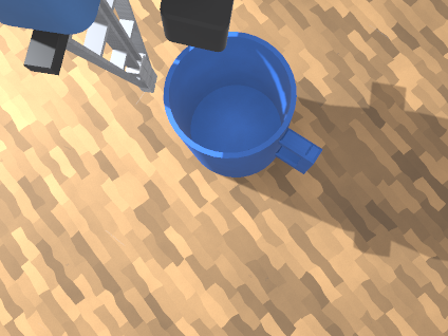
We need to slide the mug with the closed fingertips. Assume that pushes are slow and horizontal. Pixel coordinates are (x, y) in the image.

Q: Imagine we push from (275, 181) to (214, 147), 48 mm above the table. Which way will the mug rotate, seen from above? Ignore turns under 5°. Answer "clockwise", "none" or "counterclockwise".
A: clockwise
